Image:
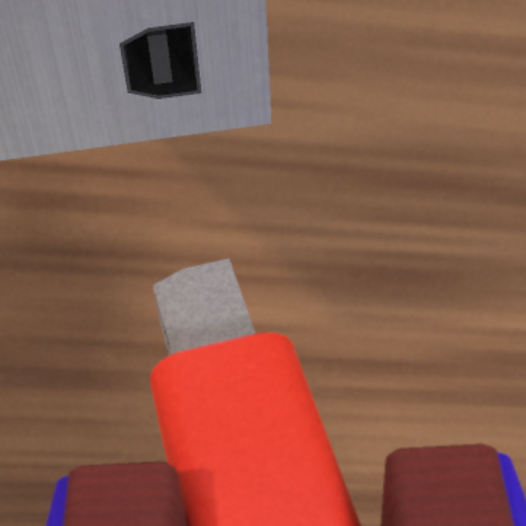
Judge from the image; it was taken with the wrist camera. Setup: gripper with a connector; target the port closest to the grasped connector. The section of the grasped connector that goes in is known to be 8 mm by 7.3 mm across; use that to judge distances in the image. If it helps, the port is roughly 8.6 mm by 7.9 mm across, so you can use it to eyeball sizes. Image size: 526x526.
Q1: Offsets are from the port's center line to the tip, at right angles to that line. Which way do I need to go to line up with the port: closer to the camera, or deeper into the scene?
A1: Closer to the camera.

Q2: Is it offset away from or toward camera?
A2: Away

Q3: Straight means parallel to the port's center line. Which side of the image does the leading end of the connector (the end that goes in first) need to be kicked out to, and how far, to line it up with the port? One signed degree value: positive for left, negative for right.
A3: -7°

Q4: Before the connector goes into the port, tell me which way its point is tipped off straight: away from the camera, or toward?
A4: Toward

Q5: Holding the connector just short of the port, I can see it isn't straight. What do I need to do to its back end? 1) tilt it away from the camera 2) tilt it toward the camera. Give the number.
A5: 2
